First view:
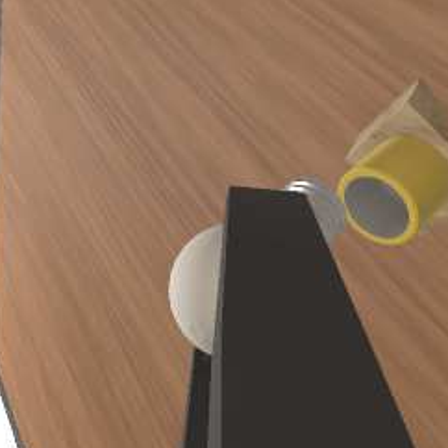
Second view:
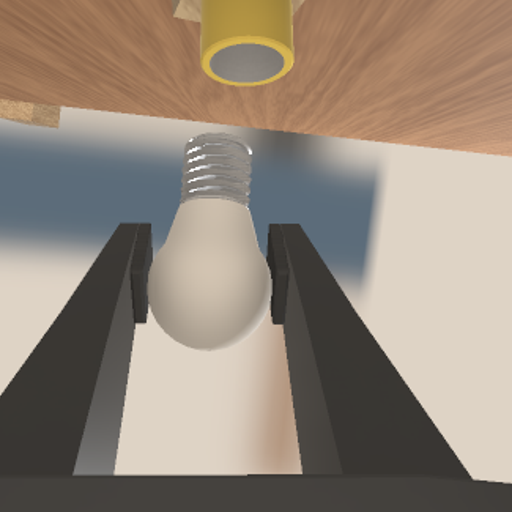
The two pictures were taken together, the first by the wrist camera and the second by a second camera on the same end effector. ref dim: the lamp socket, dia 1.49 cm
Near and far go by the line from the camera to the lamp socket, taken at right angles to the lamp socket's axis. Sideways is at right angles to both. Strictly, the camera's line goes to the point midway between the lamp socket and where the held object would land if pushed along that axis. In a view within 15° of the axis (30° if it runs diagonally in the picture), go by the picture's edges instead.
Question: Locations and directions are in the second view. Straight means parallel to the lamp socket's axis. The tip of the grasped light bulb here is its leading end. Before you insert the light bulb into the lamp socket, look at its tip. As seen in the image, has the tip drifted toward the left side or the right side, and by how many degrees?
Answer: The right side, 2.9 degrees
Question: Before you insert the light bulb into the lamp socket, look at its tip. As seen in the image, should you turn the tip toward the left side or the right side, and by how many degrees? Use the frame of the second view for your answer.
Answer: The left side, 2.9 degrees
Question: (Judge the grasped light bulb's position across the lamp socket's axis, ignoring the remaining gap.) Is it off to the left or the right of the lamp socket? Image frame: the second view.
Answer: left
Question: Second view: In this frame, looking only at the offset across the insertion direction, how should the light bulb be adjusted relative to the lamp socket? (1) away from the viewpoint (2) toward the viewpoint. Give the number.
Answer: 2
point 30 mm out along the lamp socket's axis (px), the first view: (291, 284)
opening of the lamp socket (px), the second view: (246, 64)
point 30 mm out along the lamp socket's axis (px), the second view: (248, 209)
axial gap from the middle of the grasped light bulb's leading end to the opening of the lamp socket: 15.3 mm
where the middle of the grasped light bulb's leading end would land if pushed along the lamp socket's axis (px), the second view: (218, 80)
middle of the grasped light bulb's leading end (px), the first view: (315, 206)
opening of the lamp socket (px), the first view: (375, 207)
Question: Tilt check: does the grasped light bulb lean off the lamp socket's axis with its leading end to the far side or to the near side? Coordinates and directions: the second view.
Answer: far side
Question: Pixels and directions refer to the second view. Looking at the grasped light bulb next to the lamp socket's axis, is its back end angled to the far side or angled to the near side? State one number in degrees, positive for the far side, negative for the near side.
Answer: -6.0
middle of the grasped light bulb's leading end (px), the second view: (218, 148)
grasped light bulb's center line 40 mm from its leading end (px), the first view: (197, 331)
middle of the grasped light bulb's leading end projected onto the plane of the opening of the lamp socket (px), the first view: (357, 171)
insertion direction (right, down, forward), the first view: [0.72, -0.42, 0.55]
